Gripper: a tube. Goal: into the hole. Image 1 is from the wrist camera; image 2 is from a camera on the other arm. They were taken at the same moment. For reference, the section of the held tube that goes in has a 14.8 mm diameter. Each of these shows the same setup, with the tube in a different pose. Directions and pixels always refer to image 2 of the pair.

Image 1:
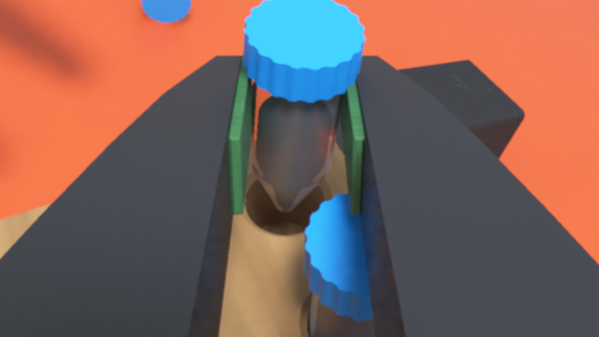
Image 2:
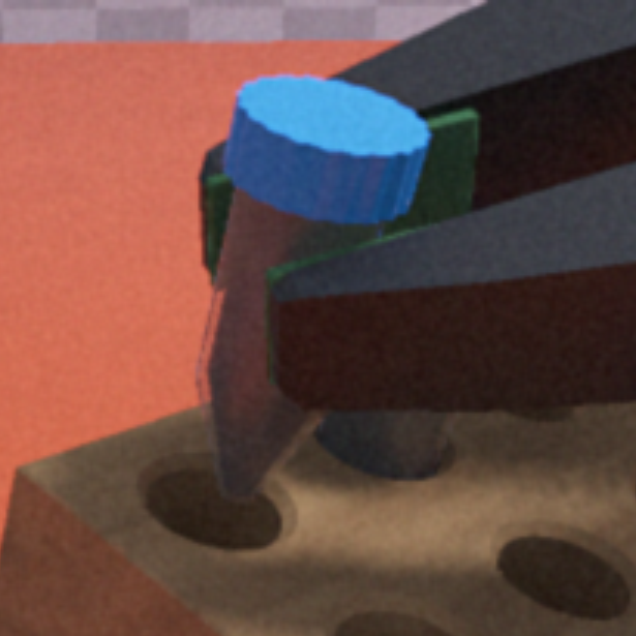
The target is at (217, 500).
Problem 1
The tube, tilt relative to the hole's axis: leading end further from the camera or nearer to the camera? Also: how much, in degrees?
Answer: Nearer, 2 degrees

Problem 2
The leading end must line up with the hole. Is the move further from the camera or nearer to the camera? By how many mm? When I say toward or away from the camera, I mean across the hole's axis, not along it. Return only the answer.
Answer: Nearer, 1.1 mm

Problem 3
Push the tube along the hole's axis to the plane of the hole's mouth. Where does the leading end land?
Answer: (235, 499)

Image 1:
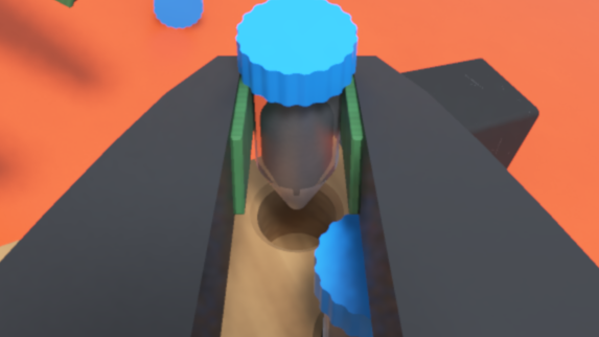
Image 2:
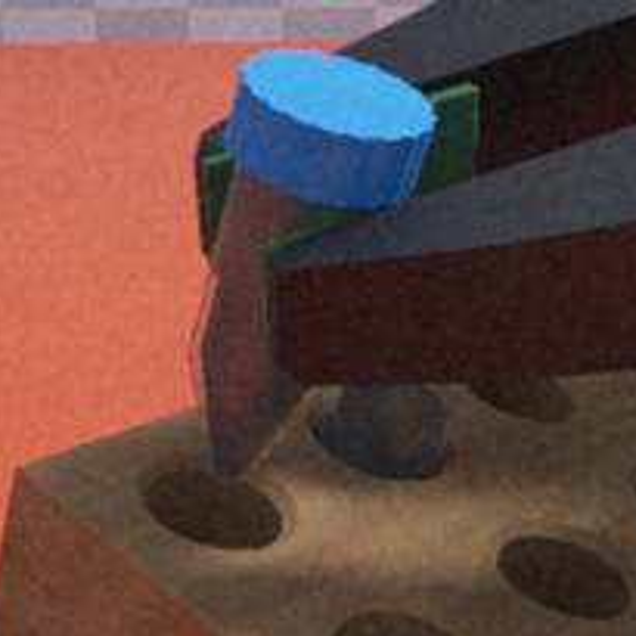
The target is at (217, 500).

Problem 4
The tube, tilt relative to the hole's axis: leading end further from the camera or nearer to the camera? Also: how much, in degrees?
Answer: 0 degrees

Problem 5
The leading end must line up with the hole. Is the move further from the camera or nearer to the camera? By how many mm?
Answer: 0.0 mm

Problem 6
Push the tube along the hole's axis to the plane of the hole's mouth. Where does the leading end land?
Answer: (217, 500)

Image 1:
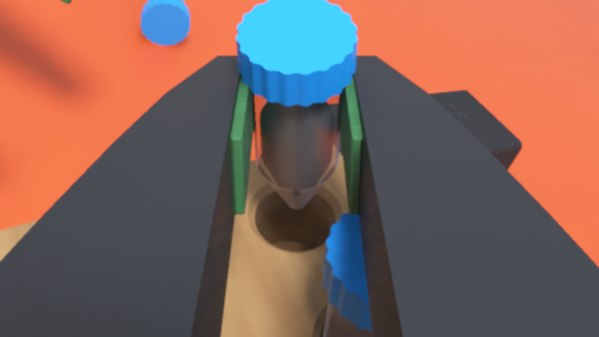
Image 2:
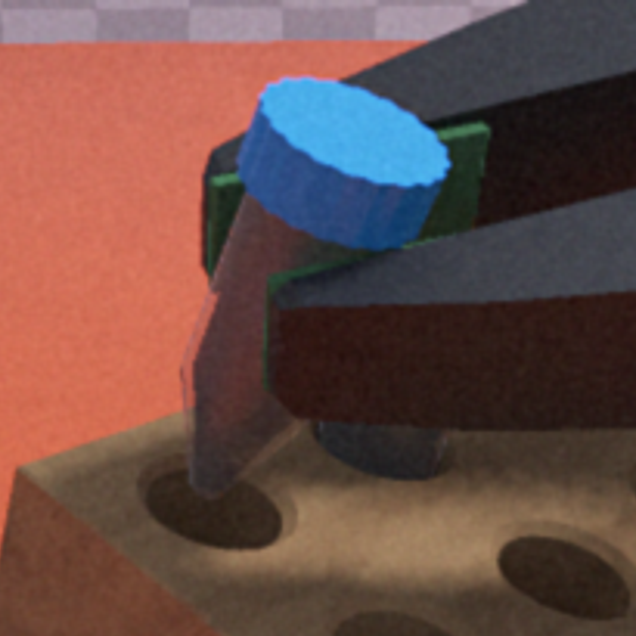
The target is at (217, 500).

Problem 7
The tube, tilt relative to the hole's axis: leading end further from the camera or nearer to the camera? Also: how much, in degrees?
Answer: Further, 2 degrees

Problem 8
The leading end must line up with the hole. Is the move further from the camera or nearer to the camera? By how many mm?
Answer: Further, 0.8 mm

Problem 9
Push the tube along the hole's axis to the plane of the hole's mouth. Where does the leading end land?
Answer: (202, 500)

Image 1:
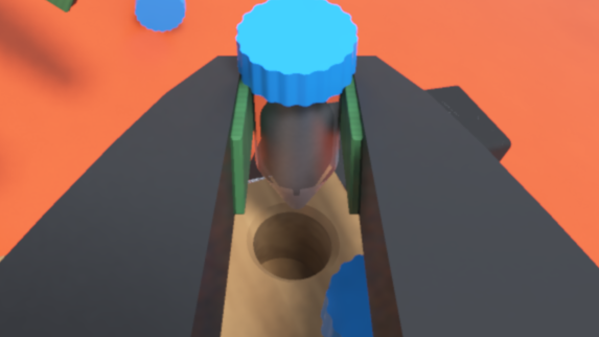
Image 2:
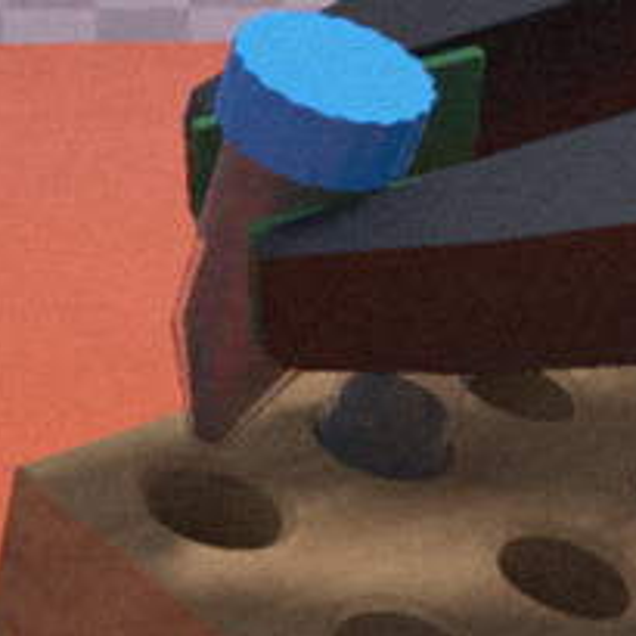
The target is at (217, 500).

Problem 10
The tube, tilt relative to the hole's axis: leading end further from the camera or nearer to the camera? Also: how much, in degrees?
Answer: Further, 5 degrees

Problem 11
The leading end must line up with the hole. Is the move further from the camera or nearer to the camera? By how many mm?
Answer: Further, 1.9 mm

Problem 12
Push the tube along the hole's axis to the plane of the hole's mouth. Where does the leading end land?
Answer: (188, 501)

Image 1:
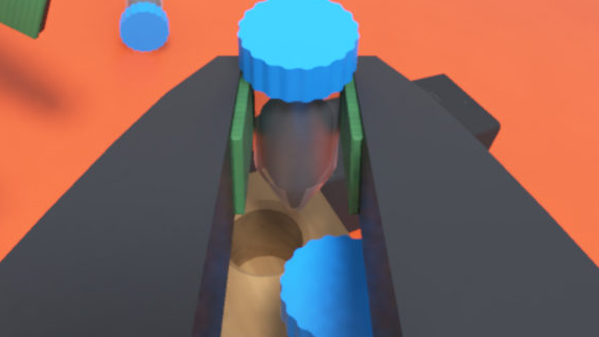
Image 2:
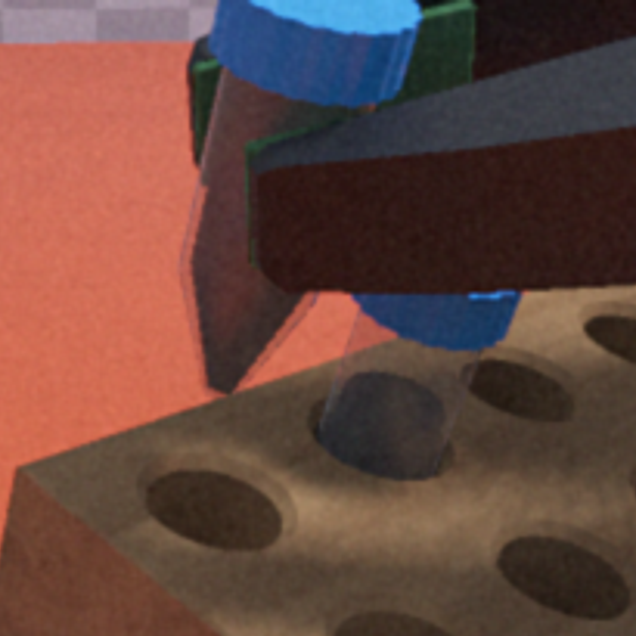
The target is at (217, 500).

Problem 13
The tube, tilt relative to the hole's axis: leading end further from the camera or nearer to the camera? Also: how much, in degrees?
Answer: 0 degrees

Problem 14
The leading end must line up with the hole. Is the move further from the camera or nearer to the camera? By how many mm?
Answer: Nearer, 5.2 mm

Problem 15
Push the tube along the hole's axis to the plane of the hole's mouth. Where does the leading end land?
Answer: (197, 468)

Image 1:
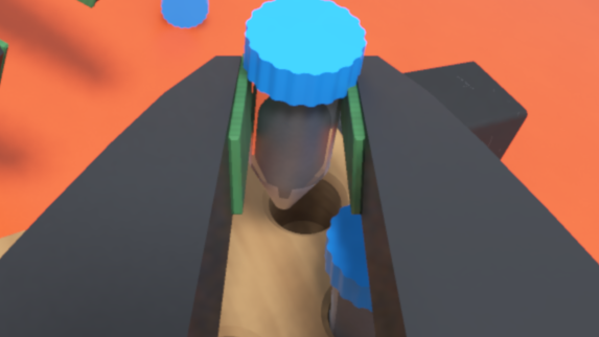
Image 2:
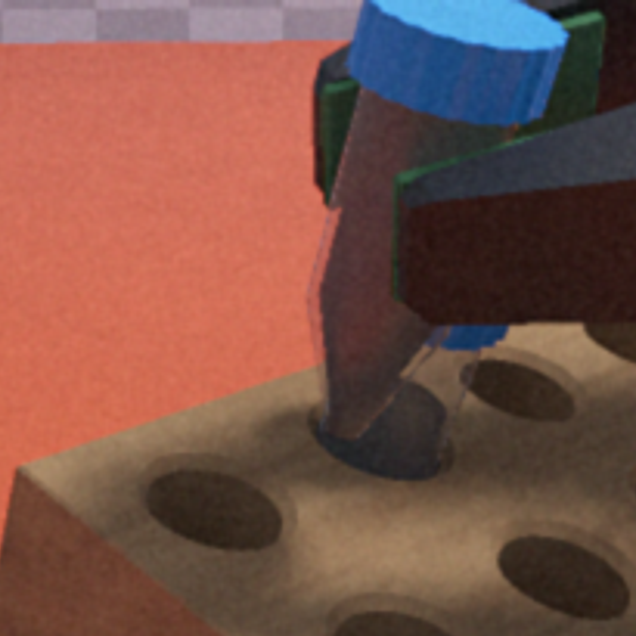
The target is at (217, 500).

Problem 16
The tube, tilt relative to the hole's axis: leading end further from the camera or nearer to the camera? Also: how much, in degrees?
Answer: Nearer, 3 degrees

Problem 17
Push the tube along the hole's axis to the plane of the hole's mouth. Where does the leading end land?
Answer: (310, 523)
